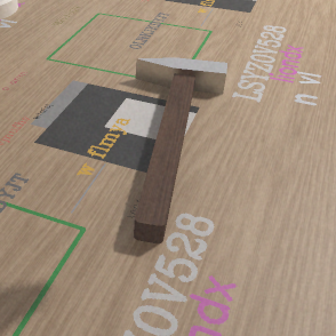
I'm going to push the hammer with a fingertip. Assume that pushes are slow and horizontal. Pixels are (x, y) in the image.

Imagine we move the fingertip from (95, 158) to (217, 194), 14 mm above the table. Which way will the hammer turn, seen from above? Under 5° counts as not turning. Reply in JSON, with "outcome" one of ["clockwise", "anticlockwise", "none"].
{"outcome": "anticlockwise"}
